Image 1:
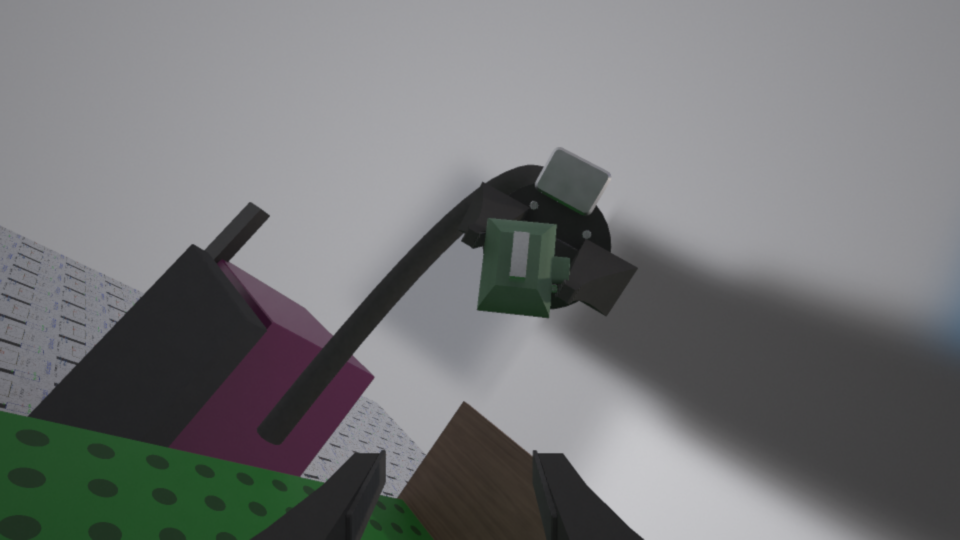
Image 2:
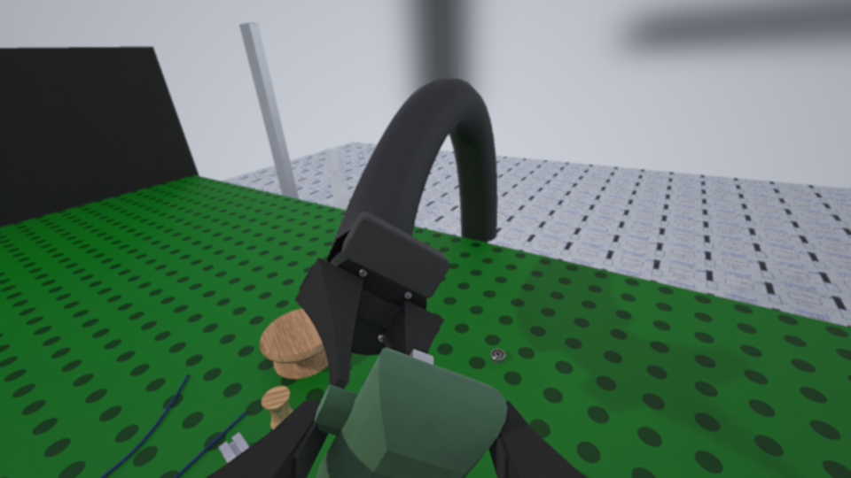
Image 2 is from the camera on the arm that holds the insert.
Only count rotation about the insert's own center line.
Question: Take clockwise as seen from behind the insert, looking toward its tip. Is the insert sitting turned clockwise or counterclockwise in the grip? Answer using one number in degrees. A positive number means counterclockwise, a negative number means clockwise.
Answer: -25.3
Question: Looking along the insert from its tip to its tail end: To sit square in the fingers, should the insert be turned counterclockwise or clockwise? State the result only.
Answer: Clockwise
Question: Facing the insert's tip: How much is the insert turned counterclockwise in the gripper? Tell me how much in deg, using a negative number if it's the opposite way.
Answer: 25.3
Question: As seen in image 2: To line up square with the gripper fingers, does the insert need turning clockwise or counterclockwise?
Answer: Counterclockwise
